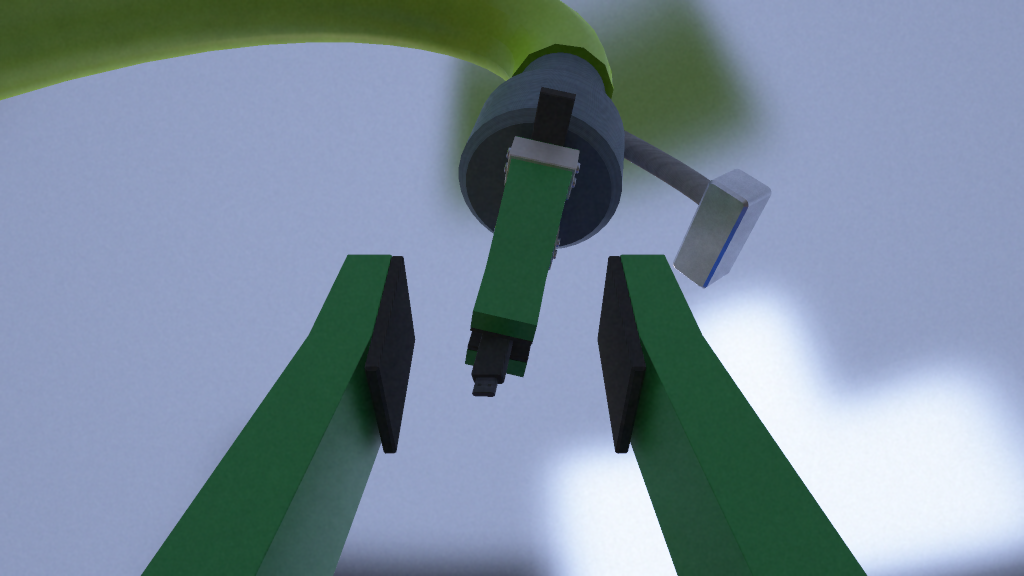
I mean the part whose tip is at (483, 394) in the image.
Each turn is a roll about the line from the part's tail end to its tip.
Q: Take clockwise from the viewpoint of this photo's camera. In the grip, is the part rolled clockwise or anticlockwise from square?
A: anticlockwise
